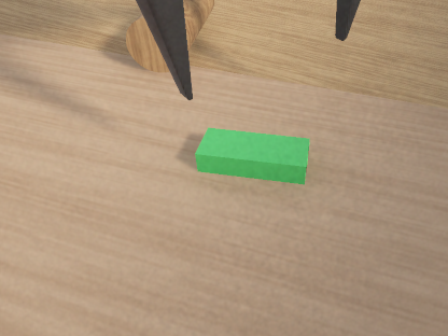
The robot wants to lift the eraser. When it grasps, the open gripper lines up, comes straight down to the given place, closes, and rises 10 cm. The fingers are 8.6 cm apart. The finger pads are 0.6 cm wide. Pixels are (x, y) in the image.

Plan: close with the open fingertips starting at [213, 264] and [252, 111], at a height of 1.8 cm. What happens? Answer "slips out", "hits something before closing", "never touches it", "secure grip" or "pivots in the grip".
never touches it
